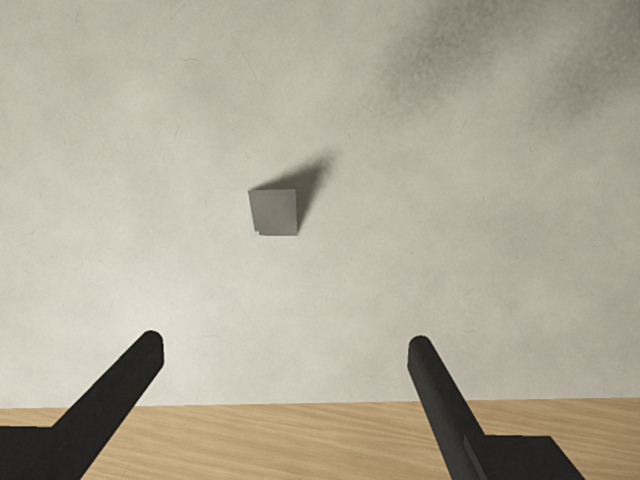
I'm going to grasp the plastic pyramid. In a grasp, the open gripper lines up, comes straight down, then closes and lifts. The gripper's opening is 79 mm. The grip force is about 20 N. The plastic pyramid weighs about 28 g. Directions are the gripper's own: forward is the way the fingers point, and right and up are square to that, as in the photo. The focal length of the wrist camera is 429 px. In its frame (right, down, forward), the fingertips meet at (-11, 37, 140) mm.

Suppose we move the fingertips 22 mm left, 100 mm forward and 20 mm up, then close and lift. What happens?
It's held firmly, and lifts cleanly.

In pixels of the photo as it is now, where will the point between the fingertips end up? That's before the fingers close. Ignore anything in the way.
(260, 233)

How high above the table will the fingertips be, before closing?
71 mm
